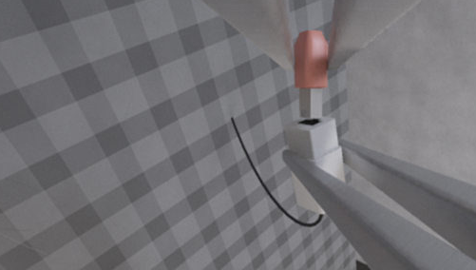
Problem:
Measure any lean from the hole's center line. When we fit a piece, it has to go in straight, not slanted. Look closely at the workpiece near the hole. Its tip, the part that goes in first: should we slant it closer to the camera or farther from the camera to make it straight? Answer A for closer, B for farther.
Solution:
B

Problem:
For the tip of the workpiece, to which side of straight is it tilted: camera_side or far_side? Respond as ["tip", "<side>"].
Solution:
["tip", "camera_side"]

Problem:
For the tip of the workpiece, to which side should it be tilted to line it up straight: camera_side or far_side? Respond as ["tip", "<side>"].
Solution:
["tip", "far_side"]

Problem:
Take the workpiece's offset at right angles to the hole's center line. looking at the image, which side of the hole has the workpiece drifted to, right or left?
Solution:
right

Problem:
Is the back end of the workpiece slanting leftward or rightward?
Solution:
It slants rightward.

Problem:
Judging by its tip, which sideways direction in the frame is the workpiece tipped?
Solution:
Left

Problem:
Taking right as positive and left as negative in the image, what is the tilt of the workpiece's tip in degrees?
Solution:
-9°
